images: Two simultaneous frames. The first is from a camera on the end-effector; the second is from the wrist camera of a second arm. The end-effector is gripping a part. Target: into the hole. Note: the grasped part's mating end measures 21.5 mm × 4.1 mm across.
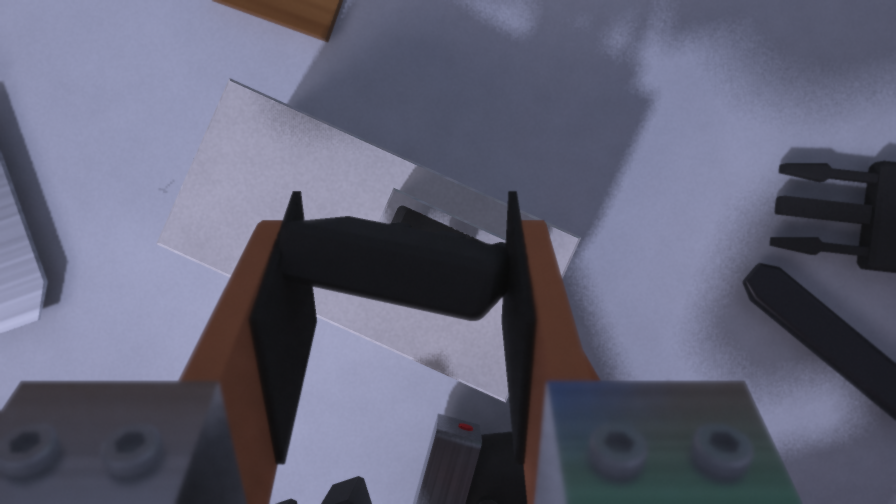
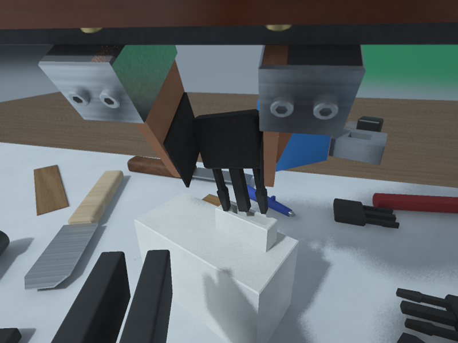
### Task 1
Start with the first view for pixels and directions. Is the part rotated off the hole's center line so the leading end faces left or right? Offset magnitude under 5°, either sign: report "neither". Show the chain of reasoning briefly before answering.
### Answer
Leading end at (452, 244)
30 mm back along its center line: (406, 261)
If it were straight, that would be at (452, 248)
The difference has a component of 45.7 px left
At about 7.84 px/mm, that's 45.7 / 7.84 = 5.8 mm
Its tail end leans asin(5.8 / 30) = 11° that way, so its leading end points right
Answer: Right
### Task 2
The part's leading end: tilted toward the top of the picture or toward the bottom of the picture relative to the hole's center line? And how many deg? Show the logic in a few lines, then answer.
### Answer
Leading end at (452, 244)
30 mm back along its center line: (406, 261)
If it were straight, that would be at (452, 248)
The difference has a component of 13.5 px toward the bottom of the picture
At about 7.84 px/mm, that's 13.5 / 7.84 = 1.7 mm
Its tail end leans asin(1.7 / 30) = 3° that way, so its leading end points toward the top of the picture
Answer: Up, 3°
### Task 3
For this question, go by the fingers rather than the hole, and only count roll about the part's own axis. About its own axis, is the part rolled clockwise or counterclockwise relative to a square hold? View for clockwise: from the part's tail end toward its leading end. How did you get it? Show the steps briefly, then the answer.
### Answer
Across its leading end, its midline runs from (450, 256) to (454, 232)
Square in the fingers, that would run from (452, 257) to (452, 232)
So it's rolled about 10° clockwise
Answer: Clockwise
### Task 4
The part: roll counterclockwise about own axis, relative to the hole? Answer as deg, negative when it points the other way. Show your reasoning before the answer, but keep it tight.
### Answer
Across its leading end, its midline runs from (450, 256) to (454, 232)
Matched to the hole, that would run from (447, 255) to (457, 233)
So it's rolled about 14° counterclockwise
Answer: 14
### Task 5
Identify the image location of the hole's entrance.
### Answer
(453, 243)
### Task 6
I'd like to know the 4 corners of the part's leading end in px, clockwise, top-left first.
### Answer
(399, 221), (511, 243), (507, 268), (395, 245)
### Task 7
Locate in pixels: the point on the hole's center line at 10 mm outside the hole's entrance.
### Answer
(453, 244)
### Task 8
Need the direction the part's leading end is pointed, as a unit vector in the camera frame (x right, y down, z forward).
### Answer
[0.21, -0.08, 0.98]
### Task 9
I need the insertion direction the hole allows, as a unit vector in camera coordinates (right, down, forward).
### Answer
[0.01, -0.02, 1.00]
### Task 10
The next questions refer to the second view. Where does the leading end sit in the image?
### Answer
(245, 209)
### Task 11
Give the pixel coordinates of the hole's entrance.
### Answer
(245, 213)
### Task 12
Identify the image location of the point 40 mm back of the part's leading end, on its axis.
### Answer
(224, 119)
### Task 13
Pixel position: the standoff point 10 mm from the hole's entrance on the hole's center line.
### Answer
(245, 193)
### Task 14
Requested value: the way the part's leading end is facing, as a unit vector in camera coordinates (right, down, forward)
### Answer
[0.21, 0.87, 0.44]
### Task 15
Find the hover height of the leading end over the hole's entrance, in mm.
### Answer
2.1 mm
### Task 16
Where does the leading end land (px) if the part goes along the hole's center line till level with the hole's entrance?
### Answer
(245, 213)
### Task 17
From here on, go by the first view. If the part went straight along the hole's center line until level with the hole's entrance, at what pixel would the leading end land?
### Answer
(452, 244)
